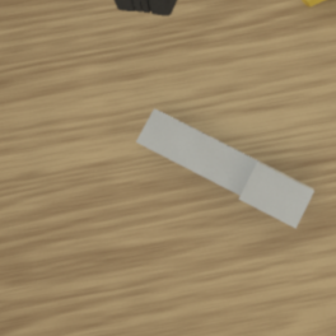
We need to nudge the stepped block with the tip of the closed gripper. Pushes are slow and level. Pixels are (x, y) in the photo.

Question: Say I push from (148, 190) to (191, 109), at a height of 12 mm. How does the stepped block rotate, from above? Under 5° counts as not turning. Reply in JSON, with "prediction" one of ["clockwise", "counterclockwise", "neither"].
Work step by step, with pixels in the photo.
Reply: In the photo, it goes mostly up.
The center of mass is at (240, 173).
The push's line passes left of the center of mass.
Pushing up, left of the center of mass, turns it clockwise.
Answer: {"prediction": "clockwise"}
